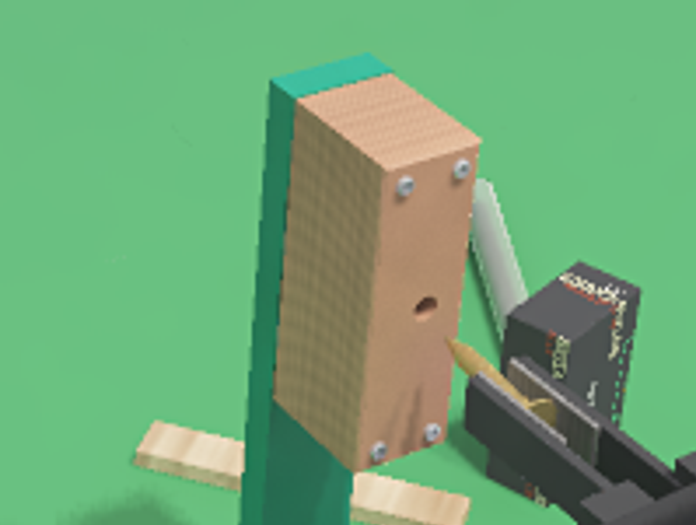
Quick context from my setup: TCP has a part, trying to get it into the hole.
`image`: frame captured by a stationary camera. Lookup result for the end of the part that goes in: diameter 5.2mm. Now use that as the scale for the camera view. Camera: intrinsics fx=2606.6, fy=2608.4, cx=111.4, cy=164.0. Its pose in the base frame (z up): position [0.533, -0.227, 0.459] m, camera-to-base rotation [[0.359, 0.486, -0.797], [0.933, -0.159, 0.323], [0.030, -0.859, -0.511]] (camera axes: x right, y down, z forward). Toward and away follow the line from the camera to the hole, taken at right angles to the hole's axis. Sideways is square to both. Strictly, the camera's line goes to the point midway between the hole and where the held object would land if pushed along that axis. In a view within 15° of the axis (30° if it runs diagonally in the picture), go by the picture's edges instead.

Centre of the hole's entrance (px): (425, 308)
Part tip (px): (445, 338)
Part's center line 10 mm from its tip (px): (470, 361)
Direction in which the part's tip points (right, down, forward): [-0.45, -0.48, 0.76]
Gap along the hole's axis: 6.8 mm
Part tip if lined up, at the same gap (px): (443, 323)
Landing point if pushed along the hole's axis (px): (427, 322)
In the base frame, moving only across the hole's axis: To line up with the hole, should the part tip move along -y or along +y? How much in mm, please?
-y, 1.0 mm
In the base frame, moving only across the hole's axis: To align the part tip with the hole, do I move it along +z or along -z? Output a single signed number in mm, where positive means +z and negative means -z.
4.2
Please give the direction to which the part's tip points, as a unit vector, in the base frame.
[-1.00, -0.10, 0.01]
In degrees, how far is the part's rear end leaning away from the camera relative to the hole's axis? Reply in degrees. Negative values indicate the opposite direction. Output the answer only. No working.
-2
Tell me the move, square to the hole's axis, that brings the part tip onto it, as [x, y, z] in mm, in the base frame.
[0.2, -1.0, 4.2]
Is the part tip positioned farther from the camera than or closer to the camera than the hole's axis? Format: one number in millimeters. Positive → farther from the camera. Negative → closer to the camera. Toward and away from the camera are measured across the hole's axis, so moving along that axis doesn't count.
3.8
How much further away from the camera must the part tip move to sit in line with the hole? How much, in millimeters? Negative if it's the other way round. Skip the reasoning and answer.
-3.8
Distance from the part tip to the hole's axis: 4.3 mm
